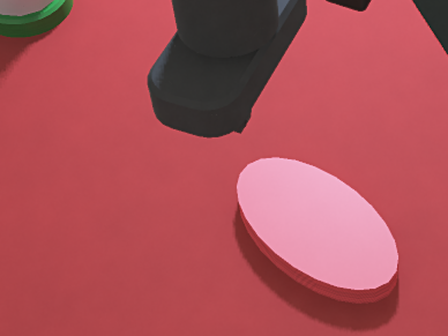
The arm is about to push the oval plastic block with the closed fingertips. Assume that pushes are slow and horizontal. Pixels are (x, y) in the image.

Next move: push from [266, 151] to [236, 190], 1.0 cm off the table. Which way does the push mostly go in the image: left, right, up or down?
down

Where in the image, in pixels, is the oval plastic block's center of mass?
[315, 227]

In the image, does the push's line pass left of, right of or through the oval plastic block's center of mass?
Left of it

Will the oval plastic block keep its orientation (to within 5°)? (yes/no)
no
